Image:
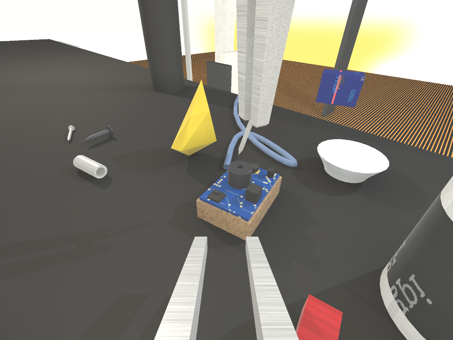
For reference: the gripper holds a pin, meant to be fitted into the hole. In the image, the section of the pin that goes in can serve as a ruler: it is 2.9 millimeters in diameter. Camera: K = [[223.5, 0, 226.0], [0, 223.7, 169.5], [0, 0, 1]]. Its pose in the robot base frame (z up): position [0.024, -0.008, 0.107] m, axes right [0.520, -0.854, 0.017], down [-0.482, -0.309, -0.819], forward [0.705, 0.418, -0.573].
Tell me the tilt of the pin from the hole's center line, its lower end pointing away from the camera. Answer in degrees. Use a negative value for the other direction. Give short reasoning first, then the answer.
Lower end at [238, 154]
20 mm back along its center line: [248, 128]
If it were straight, that would be at [240, 125]
The difference has a component of 1.6 px towards the camera
At about 0.7 px/mm, that's 1.6 / 0.7 = 2.3 mm
Its top leans asin(2.3 / 20) = 7° that way, so its lower end points away from the camera
So: 7
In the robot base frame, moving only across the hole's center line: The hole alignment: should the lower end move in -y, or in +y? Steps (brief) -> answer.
Move right ≈ 1.4 mm, along [0.45, -0.89, 0.00]
Move away from the camera ≈ 6.1 mm, along [0.89, 0.45, 0.00]
y: 1.4 × -0.89 + 6.1 × 0.45 = 1.5 mm
So: +y
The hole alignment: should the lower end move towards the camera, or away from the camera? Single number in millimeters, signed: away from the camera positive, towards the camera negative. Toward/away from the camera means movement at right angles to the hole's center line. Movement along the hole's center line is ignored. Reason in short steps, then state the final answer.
Lower end at [238, 154], hole at [240, 166]
Gap along the axis ≈ 14.0 mm
Pushed straight in, it lands at [237, 171]
Its miss has a component of 5.0 px towards the camera
Scale that way ≈ 0.82 px/mm
Offset = 5.0 / 0.82 = 6.1 mm
So: 6.1
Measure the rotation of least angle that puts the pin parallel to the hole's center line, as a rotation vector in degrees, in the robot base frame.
[-16, 0, 0]
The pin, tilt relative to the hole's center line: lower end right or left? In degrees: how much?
left, 14 degrees
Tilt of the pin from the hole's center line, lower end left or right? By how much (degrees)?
left, 14 degrees
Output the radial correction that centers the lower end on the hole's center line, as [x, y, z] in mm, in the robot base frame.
[6.0, 1.5, 0.0]
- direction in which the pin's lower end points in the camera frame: [-0.25, 0.71, 0.66]
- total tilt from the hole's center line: 16 degrees
